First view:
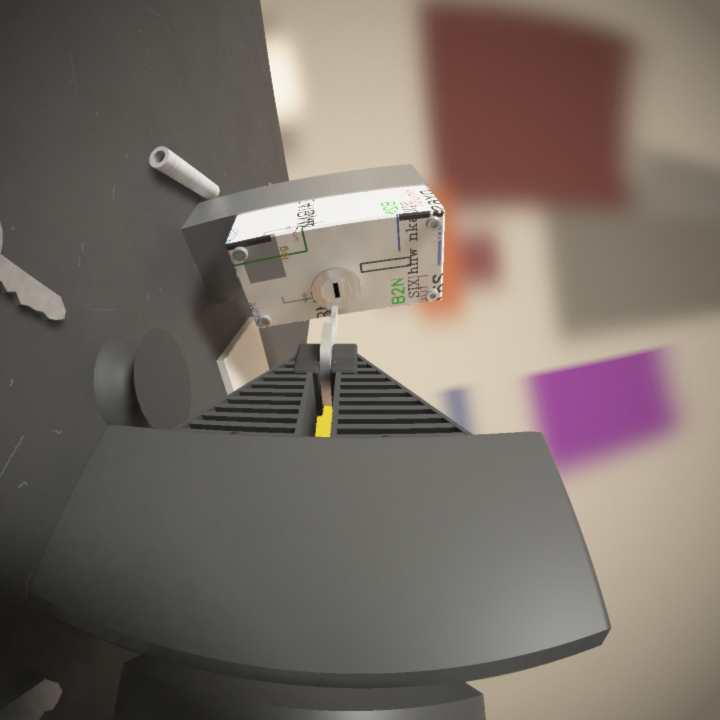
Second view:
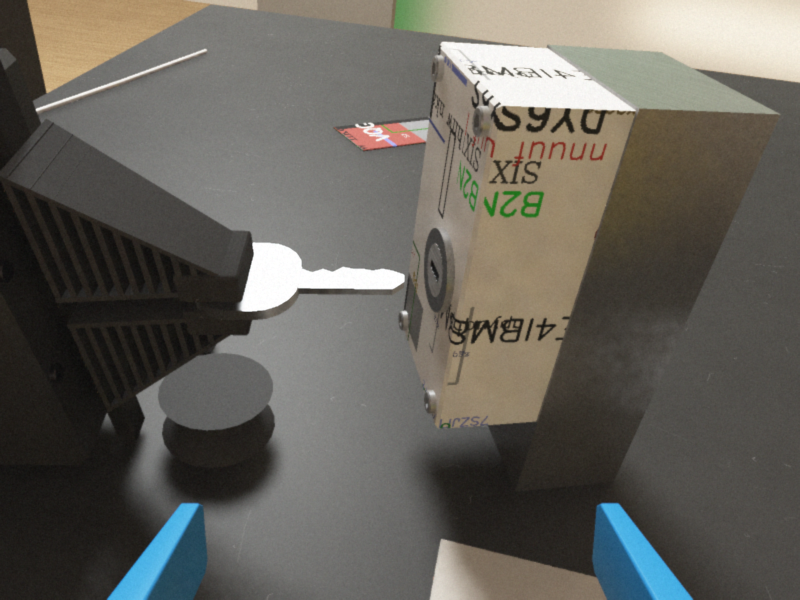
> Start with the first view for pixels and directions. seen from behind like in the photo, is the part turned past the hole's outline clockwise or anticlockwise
clockwise
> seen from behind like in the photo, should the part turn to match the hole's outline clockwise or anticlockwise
anticlockwise
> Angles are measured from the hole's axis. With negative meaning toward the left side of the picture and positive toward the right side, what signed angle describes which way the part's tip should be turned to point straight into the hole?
-5.7°
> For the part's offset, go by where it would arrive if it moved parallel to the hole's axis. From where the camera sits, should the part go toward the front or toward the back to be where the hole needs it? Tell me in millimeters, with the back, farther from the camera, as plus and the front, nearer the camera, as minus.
-3.0 mm
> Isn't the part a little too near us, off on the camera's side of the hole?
No
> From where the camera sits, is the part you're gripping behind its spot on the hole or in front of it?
Behind
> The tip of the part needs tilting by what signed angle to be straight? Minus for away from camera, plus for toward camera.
+10.4°
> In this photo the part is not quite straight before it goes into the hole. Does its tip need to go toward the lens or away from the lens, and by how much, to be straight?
Toward the lens, 10.4°
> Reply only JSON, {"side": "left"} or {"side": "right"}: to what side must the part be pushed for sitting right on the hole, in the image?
{"side": "right"}
